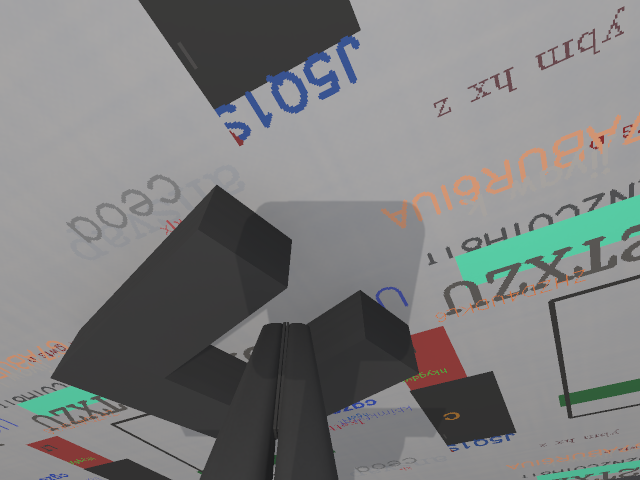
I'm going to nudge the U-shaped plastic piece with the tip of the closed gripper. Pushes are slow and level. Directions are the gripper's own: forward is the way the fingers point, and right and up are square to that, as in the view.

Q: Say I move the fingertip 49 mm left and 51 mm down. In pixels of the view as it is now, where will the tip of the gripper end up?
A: (169, 408)

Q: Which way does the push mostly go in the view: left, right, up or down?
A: left

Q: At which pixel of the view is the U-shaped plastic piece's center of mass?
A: (230, 355)

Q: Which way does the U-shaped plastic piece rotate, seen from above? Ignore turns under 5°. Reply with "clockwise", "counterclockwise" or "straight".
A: straight

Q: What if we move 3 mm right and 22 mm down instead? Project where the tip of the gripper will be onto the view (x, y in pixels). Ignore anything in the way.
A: (299, 368)
